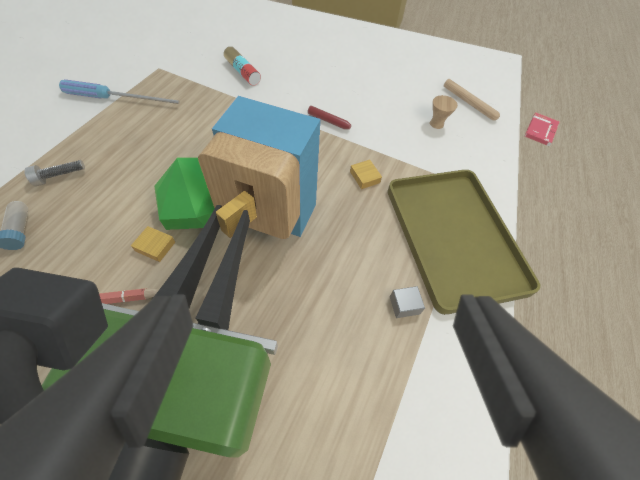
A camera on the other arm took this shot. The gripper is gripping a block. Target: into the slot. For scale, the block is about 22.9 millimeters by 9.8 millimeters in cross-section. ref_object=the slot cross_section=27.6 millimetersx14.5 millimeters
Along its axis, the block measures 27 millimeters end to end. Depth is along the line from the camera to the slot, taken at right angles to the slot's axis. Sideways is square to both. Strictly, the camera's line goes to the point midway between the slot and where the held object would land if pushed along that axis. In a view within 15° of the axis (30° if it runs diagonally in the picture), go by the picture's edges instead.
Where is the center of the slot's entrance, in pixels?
(246, 195)
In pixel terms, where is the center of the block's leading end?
(251, 204)
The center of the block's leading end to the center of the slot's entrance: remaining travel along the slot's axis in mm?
3.8 mm
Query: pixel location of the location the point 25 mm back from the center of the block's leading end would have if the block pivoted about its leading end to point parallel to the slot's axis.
(235, 230)
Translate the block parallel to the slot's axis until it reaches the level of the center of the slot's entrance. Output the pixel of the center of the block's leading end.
(253, 200)
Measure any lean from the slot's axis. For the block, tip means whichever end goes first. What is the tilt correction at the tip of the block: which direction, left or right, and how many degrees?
Left, 19°
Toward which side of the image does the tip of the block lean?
Right
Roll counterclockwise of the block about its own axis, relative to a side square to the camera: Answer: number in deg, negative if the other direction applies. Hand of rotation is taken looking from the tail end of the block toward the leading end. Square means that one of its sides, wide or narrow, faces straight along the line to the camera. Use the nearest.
33
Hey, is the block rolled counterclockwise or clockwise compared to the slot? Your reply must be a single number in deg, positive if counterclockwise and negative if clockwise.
0
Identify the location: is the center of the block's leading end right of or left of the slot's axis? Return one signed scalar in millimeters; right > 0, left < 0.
6.5
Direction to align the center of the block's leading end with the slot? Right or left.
left
